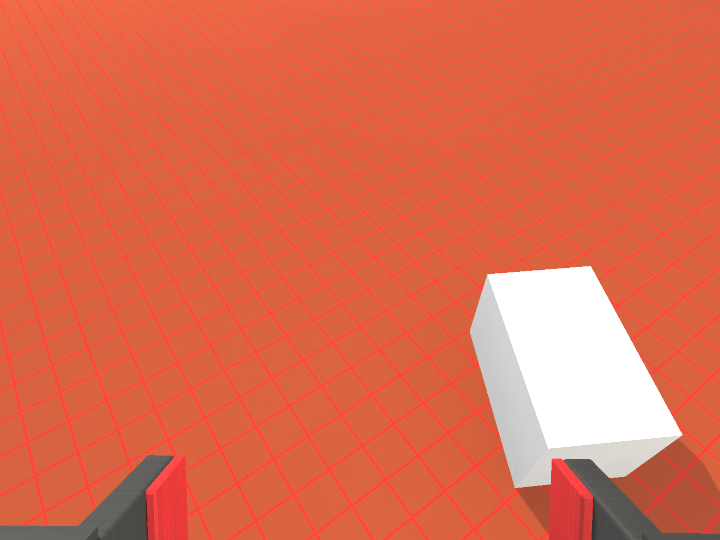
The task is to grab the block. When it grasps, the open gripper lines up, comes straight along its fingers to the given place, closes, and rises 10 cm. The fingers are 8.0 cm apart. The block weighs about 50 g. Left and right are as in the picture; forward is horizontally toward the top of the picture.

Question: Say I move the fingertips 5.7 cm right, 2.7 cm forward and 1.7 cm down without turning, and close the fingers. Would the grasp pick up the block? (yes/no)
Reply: yes

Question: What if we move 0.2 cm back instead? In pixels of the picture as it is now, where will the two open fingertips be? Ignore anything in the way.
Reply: [185, 517] and [551, 521]

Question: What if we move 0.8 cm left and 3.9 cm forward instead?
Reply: [192, 351] and [481, 352]

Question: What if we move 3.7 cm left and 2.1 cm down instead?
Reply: [68, 526] and [379, 530]

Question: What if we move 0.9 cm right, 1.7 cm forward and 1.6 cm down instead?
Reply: [252, 451] and [548, 454]

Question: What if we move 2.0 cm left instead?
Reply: [98, 505] and [457, 509]
